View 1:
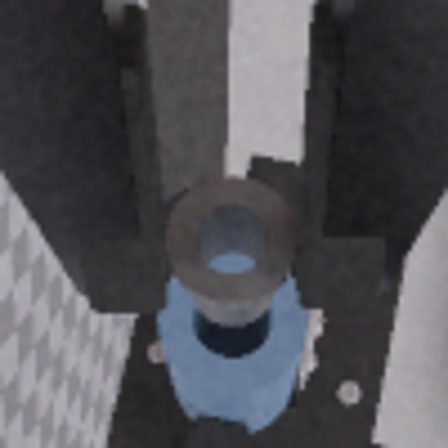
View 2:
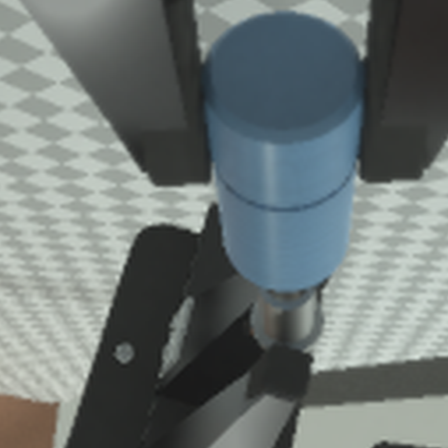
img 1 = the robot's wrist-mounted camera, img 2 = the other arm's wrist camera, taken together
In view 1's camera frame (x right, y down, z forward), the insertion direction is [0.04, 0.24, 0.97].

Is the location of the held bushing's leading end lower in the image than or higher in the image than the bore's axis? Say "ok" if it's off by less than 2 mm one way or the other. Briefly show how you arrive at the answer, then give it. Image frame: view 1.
Leading end at (232, 283), bore at (232, 319)
Gap along the axis ≈ 16.9 mm
Pushed straight in, it lands at (233, 319)
Its miss has a component of 0.2 px toward the top of the picture
Scale that way ≈ 8.29 px/mm
Offset = 0.2 / 8.29 = 0.0 mm
Final answer: ok
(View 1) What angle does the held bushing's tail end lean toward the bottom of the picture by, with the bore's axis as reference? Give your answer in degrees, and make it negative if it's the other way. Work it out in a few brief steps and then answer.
Leading end at (232, 283)
10 mm back along its center line: (232, 258)
If it were straight, that would be at (232, 258)
The difference has a component of 0.1 px toward the top of the picture
At about 9.93 px/mm, that's 0.1 / 9.93 = 0.0 mm
Its tail end leans asin(0.0 / 10) = 0° that way
Final answer: 0
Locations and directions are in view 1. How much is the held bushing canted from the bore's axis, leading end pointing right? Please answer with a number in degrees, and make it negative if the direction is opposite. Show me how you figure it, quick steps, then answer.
Leading end at (232, 283)
10 mm back along its center line: (232, 258)
If it were straight, that would be at (232, 258)
The difference has a component of 0.0 px right
At about 10.31 px/mm, that's 0.0 / 10.31 = 0.0 mm
Its tail end leans asin(0.0 / 10) = 0° that way
Final answer: 0
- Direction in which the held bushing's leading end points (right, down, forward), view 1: [0.04, 0.24, 0.97]
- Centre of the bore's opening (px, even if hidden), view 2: (286, 232)
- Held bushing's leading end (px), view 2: (286, 282)
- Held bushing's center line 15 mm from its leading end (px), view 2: (287, 318)
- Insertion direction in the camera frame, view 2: [-0.05, -0.52, -0.85]
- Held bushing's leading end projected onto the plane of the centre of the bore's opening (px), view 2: (285, 233)
